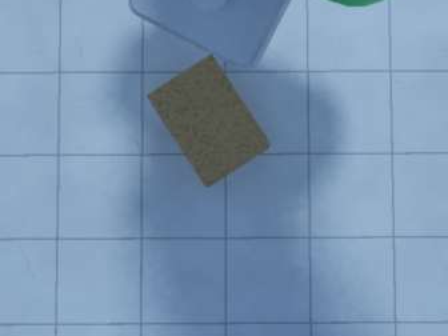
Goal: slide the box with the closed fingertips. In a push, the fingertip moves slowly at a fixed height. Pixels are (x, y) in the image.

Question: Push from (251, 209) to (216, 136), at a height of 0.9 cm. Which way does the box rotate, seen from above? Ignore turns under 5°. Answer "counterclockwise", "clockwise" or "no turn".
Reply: no turn
